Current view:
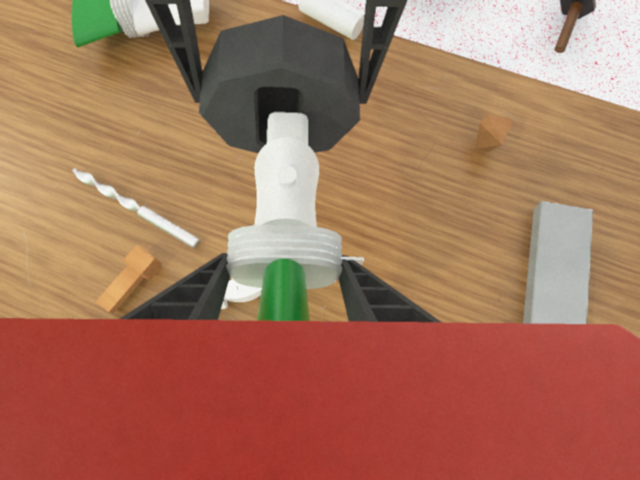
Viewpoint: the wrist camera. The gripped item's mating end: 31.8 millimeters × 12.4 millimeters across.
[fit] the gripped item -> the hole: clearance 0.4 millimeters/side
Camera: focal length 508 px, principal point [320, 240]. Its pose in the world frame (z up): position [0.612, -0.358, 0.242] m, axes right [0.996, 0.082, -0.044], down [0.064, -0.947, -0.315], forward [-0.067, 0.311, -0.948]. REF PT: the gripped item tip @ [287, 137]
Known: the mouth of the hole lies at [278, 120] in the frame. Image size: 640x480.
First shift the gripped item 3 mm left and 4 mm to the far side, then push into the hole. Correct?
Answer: No. That move goes the wrong way. Swing the gripped item's back end 3° to the near side, pivoting on its tip. Move the gripped item 3 mm left and 4 mm to the near side. Then guide it straight in.

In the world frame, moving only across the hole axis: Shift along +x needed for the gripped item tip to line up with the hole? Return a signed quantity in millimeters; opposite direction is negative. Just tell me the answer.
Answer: -3

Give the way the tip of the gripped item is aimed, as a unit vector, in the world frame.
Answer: [-0.08, 1.00, 0.00]

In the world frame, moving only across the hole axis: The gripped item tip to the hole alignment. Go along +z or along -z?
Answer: +z

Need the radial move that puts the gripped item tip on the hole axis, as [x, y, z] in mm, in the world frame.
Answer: [-2.7, 0.0, 4.6]

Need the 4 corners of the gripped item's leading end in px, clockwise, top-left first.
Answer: [269, 112], [307, 113], [303, 158], [271, 157]

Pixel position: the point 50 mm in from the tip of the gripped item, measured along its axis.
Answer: [284, 282]

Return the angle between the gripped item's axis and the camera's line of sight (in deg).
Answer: 60°

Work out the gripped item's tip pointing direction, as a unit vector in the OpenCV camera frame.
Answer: [0.00, -0.95, 0.31]

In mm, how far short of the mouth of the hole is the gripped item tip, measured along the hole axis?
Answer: 4 mm

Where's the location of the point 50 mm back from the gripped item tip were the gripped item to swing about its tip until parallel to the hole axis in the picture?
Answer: [284, 280]

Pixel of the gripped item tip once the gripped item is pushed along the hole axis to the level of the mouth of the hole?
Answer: [288, 128]
